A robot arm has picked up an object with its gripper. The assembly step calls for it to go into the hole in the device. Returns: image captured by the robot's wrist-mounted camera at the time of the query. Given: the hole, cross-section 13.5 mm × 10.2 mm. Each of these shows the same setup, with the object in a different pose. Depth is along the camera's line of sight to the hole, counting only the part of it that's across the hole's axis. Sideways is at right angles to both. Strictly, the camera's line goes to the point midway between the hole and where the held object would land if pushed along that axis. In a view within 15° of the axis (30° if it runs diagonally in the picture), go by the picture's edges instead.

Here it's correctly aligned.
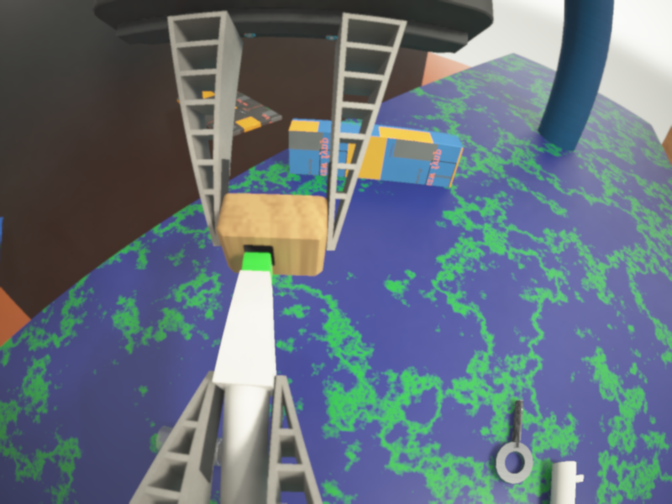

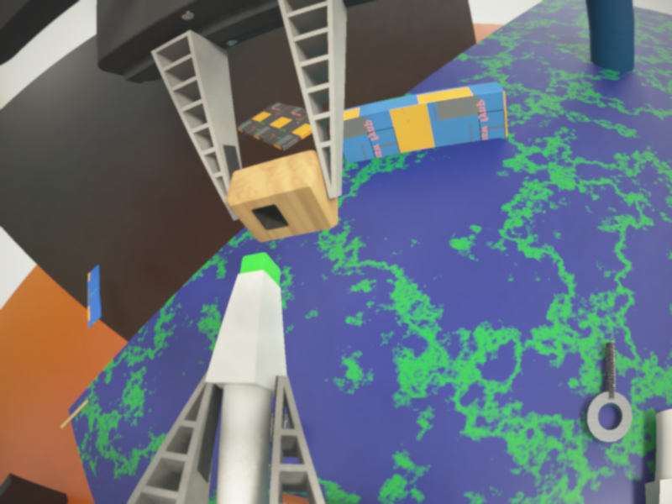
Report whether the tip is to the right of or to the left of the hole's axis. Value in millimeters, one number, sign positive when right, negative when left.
-0.8
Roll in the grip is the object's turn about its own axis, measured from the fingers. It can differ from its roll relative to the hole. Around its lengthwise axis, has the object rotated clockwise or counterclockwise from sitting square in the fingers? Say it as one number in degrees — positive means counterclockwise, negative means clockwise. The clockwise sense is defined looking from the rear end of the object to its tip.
+22
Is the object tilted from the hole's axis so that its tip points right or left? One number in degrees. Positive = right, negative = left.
0
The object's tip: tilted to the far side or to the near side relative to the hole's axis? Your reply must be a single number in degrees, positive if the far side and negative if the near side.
0
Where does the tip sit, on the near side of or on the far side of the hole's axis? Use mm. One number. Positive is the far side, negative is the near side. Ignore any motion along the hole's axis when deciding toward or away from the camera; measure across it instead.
0.0
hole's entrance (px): [270, 217]
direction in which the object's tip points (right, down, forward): [0.00, -0.83, 0.56]
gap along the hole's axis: 20.1 mm

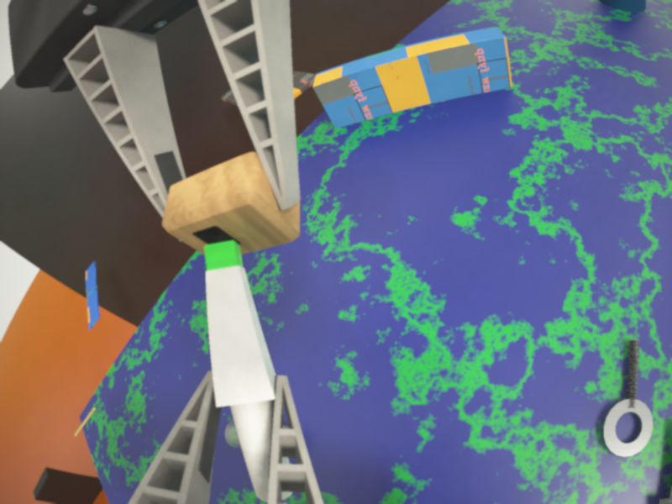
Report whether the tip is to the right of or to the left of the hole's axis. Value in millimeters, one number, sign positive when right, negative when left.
+2.0
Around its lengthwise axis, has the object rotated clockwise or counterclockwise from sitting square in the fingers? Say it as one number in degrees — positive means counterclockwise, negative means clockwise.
-3
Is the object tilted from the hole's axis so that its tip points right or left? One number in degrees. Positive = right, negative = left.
-14
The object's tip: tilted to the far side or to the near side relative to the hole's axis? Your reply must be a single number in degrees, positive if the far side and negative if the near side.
-17
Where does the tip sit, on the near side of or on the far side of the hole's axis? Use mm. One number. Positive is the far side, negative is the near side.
-5.9
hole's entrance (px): [216, 238]
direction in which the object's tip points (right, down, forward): [-0.17, -0.98, 0.08]
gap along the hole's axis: 5.0 mm

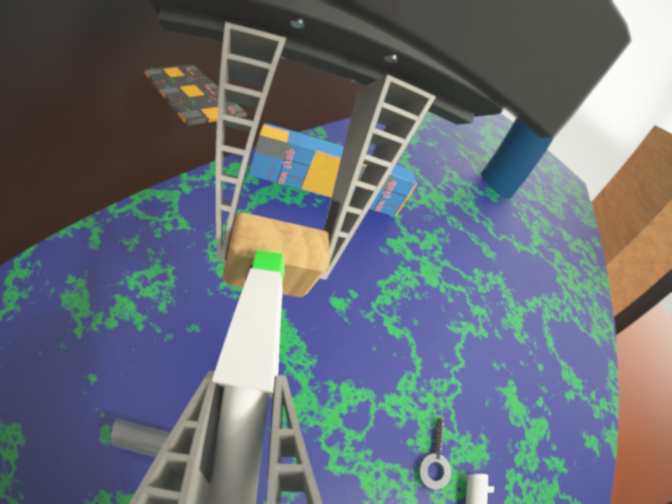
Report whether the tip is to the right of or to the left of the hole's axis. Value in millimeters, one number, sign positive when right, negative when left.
+2.9
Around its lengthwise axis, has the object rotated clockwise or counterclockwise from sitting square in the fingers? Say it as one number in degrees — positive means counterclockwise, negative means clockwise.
0
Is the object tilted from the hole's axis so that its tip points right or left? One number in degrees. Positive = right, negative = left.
+5
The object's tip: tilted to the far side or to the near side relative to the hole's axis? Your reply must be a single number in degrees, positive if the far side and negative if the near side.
-4
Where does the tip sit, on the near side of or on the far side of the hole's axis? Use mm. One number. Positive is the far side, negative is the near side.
-14.1
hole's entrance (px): [261, 275]
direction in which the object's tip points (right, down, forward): [0.09, -0.86, 0.50]
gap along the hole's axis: 1.3 mm

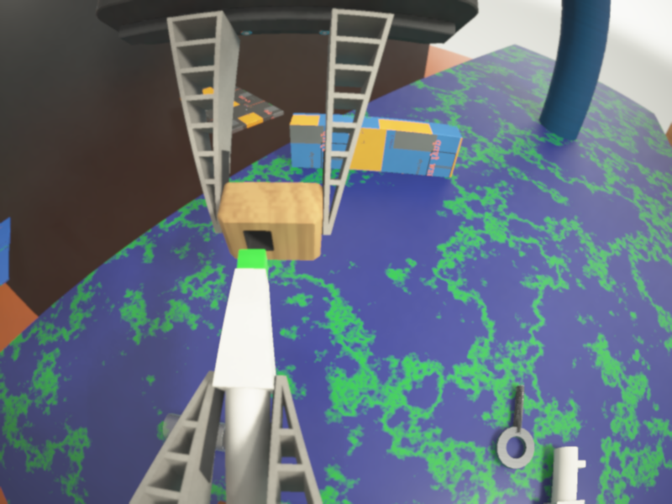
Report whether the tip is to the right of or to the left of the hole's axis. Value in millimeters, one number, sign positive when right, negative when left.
-1.0
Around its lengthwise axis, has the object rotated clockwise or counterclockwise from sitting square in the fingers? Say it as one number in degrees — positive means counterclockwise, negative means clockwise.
0
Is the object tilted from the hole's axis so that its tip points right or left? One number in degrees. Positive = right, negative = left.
-2
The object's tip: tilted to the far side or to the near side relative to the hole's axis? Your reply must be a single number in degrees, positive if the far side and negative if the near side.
-3
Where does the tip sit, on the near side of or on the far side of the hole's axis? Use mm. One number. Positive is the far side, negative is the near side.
-5.1
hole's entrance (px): [259, 241]
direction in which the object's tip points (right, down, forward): [-0.04, -0.88, 0.47]
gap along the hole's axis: 10.0 mm

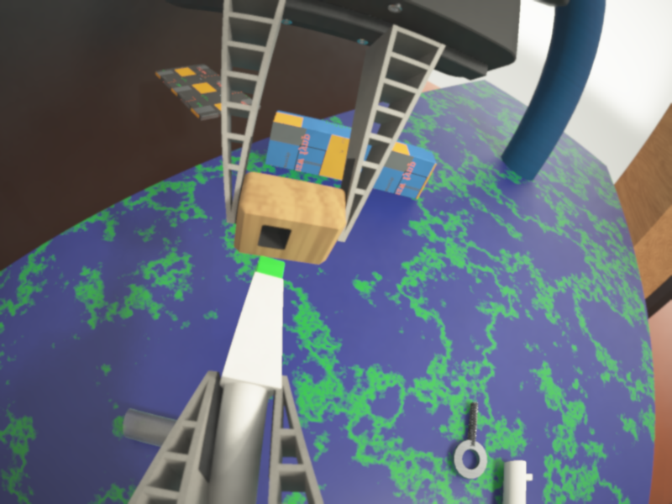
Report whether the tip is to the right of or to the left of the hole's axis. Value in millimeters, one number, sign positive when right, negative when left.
-0.7
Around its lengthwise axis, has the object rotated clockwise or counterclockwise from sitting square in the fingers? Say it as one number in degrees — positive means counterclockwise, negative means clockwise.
-16
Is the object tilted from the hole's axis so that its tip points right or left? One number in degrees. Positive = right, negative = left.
+5
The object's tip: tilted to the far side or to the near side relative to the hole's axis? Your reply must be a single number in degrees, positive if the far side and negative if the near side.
+4
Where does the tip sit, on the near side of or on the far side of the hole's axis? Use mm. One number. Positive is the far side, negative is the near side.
+6.0
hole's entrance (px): [274, 238]
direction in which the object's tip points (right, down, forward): [0.06, -0.79, 0.61]
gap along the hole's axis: 8.4 mm
